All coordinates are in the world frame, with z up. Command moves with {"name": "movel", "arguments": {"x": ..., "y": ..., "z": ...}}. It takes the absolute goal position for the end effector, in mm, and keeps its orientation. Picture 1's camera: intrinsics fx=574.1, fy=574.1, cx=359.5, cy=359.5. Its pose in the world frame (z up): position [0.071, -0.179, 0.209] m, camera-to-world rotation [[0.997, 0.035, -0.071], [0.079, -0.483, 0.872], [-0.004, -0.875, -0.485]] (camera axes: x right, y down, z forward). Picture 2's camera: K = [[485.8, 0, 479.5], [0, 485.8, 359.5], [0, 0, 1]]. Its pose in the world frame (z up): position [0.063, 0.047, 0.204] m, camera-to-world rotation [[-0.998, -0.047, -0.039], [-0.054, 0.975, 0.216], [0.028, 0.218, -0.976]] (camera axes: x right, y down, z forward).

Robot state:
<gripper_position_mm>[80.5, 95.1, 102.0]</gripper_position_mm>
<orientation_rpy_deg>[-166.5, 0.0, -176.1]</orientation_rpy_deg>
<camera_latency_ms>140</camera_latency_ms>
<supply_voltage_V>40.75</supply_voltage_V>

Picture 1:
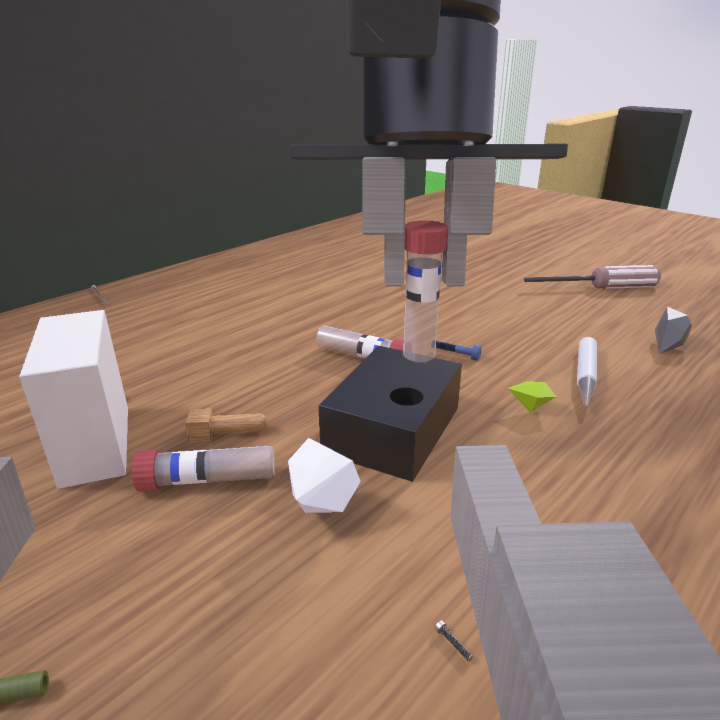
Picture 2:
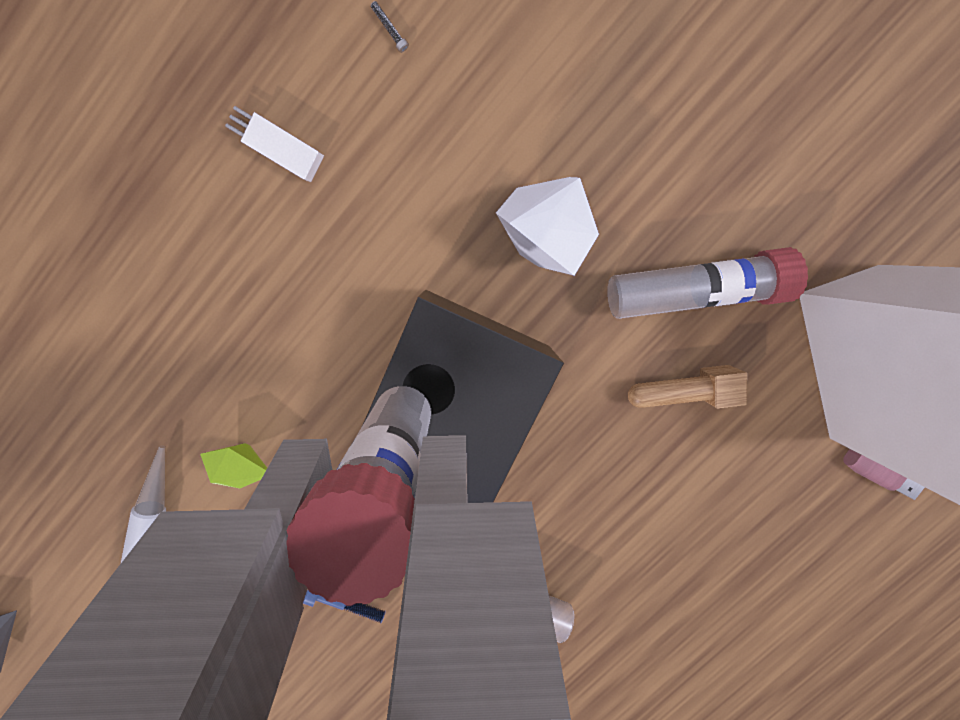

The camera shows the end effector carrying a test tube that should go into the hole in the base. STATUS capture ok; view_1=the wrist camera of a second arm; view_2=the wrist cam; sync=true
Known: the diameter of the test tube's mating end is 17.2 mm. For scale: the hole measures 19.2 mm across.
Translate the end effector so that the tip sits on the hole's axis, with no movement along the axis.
{"name": "movel", "arguments": {"x": 74.6, "y": 95.3, "z": 102.0}}
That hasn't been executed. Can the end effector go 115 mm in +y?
{"name": "movel", "arguments": {"x": 80.5, "y": 210.1, "z": 102.0}}
